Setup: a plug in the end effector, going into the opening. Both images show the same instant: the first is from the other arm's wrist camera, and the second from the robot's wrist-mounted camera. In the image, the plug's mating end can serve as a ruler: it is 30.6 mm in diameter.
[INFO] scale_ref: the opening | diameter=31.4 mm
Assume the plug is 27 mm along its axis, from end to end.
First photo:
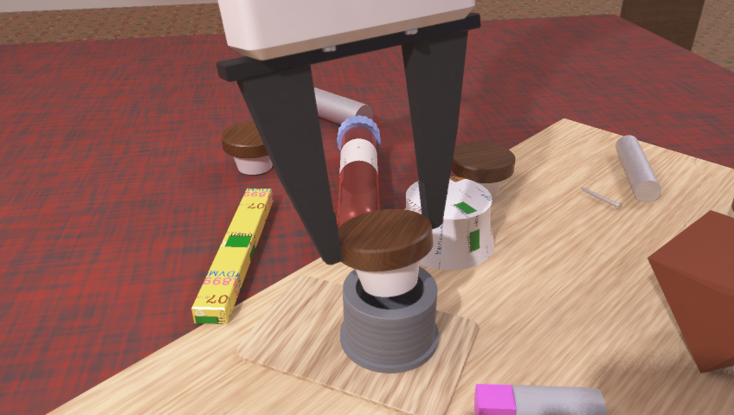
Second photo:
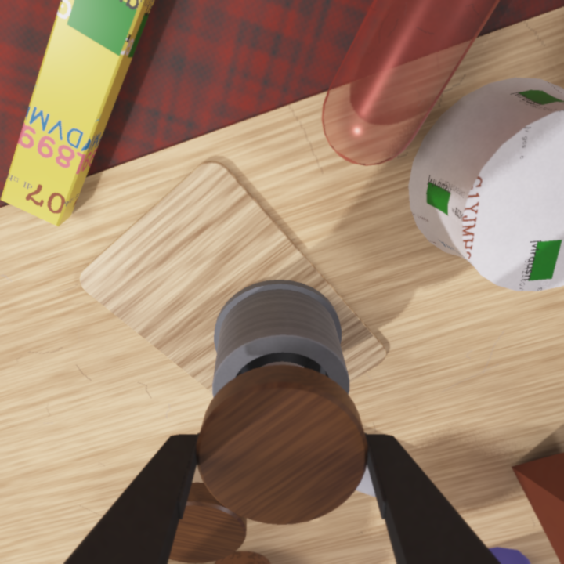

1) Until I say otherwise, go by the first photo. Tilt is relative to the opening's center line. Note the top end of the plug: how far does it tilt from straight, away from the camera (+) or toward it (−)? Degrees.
8.3°
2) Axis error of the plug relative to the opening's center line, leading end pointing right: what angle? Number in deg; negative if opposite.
7.8
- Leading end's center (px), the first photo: (389, 282)
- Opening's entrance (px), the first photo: (389, 286)
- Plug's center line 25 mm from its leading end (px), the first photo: (383, 232)
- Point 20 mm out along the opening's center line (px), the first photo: (390, 251)
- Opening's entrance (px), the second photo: (281, 392)
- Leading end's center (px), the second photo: (281, 397)
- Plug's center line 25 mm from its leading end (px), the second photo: (281, 453)
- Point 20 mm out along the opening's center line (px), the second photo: (284, 444)
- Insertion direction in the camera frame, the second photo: [-0.05, -0.48, 0.88]
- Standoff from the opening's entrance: 3 mm
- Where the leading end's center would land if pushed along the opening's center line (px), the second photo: (281, 391)
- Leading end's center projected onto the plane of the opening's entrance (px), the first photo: (389, 286)
